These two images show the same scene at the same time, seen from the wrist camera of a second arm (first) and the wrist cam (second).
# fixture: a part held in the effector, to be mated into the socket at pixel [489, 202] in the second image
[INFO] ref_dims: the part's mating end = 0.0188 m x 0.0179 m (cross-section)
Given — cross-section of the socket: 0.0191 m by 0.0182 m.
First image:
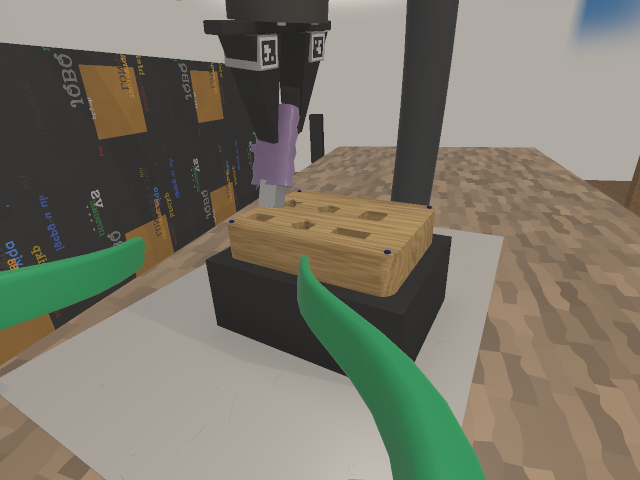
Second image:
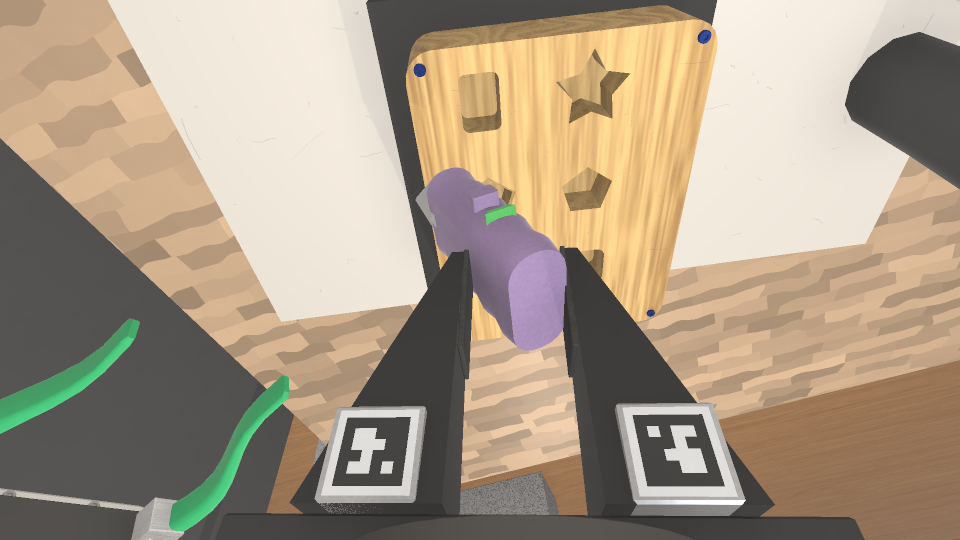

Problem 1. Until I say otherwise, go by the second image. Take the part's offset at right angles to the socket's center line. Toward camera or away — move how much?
14 mm away from the camera.
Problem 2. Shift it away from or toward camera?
Away
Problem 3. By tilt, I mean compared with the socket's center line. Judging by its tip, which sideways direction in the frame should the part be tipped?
Right
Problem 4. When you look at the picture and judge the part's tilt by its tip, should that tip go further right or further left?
The tip should go further right.
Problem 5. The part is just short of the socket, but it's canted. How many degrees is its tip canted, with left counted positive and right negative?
+21°
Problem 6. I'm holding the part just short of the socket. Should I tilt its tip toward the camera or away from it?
Toward the camera.
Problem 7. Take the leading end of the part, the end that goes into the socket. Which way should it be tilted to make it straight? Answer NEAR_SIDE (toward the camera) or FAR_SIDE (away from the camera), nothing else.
NEAR_SIDE
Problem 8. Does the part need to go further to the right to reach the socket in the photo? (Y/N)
Y
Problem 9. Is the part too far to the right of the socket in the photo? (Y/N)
N
